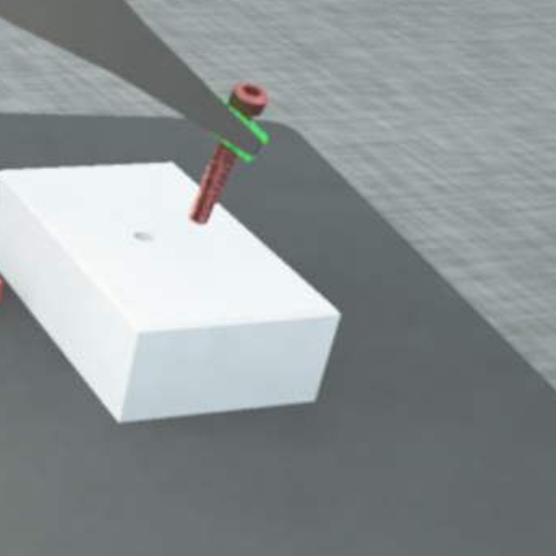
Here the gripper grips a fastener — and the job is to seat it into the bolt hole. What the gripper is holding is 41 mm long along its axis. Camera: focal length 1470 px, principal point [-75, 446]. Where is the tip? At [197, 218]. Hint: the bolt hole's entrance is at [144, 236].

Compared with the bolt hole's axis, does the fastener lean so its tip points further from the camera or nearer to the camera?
Further

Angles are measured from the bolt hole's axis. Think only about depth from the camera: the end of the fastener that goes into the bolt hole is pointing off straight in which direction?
Away from the camera

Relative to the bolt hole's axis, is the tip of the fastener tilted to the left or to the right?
Left

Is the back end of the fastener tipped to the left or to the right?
right
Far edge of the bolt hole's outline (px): [145, 232]
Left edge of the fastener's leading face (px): [187, 215]
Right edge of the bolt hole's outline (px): [155, 239]
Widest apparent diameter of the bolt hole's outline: 23 px
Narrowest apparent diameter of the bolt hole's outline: 10 px
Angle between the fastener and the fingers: 68 degrees
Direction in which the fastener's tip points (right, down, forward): [-0.20, 0.67, 0.71]
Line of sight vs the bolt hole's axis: 66 degrees
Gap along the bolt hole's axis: 6.6 mm
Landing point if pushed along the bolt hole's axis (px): [192, 240]
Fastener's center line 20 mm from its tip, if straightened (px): [213, 149]
